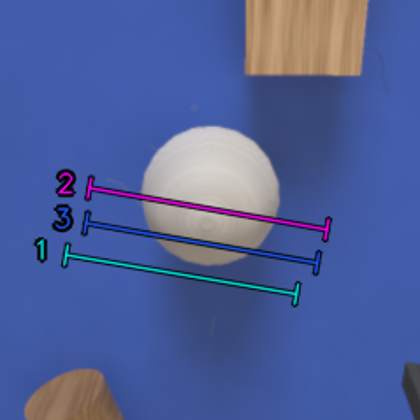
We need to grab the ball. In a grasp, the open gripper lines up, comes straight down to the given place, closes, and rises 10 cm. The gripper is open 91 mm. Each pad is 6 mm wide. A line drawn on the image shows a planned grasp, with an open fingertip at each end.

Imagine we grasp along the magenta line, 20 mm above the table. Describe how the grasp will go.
It's held firmly, and lifts cleanly.
